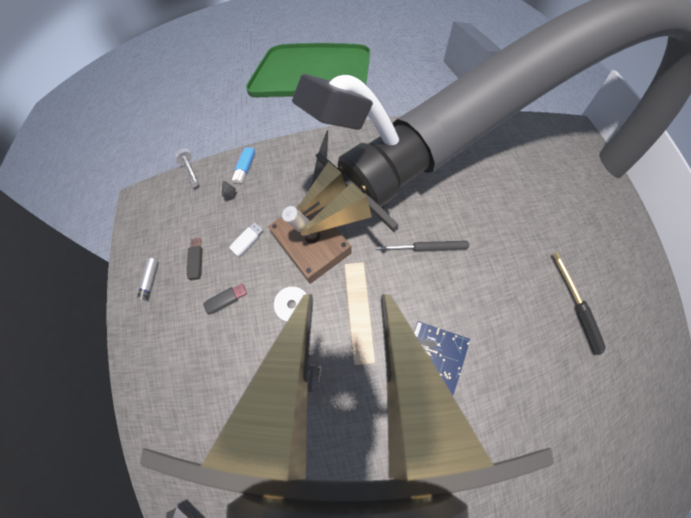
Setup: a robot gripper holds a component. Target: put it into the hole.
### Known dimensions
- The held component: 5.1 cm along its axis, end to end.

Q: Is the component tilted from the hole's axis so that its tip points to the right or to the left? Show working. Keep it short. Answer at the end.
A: Tip at (311, 232)
50 mm back along its center line: (289, 213)
If it were straight, that would be at (304, 205)
The difference has a component of 16.5 px to the left
At about 1.21 px/mm, that's 16.5 / 1.21 = 13.6 mm
Its upper end leans asin(13.6 / 50) = 16° that way, so its tip points to the right
Final answer: Right
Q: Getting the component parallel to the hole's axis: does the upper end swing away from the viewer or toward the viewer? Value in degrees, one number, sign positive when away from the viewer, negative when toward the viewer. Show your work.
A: Tip at (311, 232)
50 mm back along its center line: (289, 213)
If it were straight, that would be at (304, 205)
The difference has a component of 2.7 px toward the viewer
At about 1.01 px/mm, that's 2.7 / 1.01 = 2.7 mm
Its upper end leans asin(2.7 / 50) = 3° that way, so its tip points away from the viewer
Final answer: +3
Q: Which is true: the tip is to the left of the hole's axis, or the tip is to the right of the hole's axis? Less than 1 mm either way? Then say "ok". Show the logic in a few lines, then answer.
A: Tip at (311, 232), hole at (312, 236)
Gap along the axis ≈ 8.9 mm
Pushed straight in, it lands at (312, 236)
Its miss has a component of 0.2 px to the left
Scale that way ≈ 0.99 px/mm
Offset = 0.2 / 0.99 = 0.2 mm
Final answer: ok
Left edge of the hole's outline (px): (304, 238)
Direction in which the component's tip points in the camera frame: [0.26, 0.22, 0.94]
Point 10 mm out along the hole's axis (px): (311, 232)
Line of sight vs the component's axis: 29 deg
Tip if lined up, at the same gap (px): (311, 232)
